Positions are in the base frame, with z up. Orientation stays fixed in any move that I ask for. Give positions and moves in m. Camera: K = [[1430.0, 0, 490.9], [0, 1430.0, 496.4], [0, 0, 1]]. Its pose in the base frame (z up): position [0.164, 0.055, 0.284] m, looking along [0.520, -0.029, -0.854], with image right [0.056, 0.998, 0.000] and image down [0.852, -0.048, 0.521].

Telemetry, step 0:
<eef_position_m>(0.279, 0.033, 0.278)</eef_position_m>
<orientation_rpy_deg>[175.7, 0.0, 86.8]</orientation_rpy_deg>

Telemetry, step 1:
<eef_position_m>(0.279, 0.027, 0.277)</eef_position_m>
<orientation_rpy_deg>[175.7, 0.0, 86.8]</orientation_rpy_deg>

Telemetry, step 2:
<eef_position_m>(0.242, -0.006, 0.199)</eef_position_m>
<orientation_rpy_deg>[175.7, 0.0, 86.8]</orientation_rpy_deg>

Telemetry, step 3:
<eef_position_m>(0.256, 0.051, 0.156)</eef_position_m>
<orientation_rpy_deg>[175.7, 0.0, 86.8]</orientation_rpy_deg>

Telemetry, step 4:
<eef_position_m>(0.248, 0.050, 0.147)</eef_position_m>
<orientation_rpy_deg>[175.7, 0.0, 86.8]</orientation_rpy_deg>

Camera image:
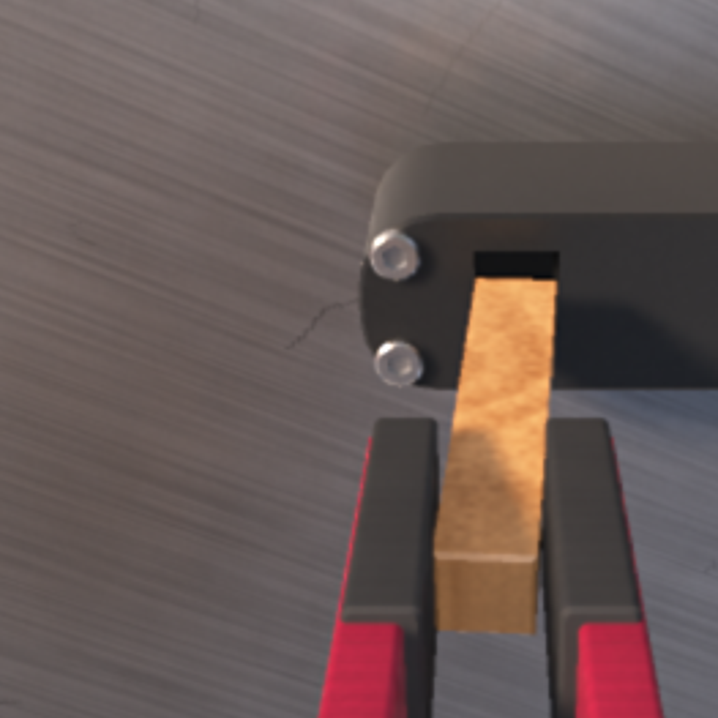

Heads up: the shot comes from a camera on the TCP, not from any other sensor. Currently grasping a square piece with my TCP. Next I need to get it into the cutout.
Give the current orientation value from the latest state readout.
[175.7, 0.0, 86.8]

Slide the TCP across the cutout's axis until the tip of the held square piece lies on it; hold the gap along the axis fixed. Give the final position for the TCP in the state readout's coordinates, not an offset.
(0.248, 0.050, 0.147)

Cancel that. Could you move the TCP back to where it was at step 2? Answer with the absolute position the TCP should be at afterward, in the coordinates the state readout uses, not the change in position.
(0.242, -0.006, 0.199)

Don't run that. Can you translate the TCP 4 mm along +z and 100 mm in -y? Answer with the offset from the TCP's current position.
(0.000, -0.100, 0.004)
